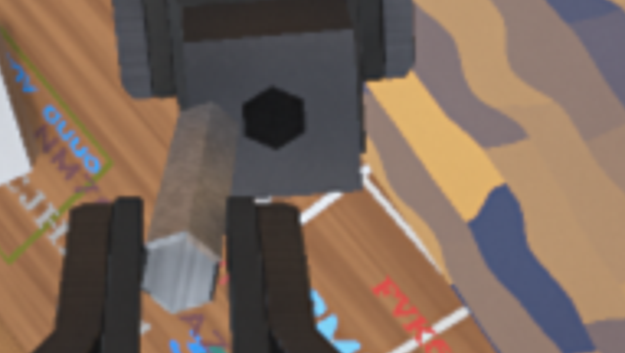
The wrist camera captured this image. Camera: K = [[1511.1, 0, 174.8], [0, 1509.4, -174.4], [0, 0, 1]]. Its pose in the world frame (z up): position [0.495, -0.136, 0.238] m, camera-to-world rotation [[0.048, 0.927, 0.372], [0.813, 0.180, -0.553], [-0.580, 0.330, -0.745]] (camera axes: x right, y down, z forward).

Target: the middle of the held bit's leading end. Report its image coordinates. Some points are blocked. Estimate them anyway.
x=206, y=133
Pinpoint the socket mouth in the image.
x=274, y=118
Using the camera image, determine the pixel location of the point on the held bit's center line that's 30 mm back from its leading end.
x=179, y=269
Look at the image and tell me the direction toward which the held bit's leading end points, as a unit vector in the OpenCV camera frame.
[0.09, -0.14, 0.99]
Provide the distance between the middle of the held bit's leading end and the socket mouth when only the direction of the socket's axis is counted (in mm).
5.2 mm
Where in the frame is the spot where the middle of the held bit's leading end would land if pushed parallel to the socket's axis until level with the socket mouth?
x=205, y=108
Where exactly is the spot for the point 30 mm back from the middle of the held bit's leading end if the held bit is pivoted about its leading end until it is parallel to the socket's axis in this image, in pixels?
x=213, y=320
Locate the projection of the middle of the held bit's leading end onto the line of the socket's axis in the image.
x=277, y=143
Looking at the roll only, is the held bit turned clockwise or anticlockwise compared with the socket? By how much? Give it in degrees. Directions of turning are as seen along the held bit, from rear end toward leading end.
clockwise, 14.9°
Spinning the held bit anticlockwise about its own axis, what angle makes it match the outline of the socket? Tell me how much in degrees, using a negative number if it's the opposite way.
14.9
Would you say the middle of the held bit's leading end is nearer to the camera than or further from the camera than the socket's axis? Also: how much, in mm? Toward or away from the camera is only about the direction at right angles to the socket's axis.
nearer, 1.6 mm
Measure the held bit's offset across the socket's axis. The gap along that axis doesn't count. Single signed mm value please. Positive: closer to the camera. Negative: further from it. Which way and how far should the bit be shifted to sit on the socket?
-1.6
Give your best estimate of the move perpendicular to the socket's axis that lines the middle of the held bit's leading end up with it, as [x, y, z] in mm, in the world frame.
[1.3, 5.5, -3.8]
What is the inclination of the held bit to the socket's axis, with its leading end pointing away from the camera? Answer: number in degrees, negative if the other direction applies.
8.3
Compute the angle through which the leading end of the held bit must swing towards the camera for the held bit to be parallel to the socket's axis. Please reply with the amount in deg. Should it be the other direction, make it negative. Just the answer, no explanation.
8.3
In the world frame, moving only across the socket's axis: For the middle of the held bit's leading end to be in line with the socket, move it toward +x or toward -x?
+x
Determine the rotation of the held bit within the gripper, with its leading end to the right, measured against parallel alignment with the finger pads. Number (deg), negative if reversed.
4.8
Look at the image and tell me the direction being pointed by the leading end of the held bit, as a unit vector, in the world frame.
[0.24, -0.50, -0.83]
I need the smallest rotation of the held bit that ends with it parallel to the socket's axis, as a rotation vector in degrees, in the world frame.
[-4, 6, -5]
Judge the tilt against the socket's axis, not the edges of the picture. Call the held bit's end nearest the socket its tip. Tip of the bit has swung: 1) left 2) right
2
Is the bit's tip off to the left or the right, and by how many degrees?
The right, 4.1°
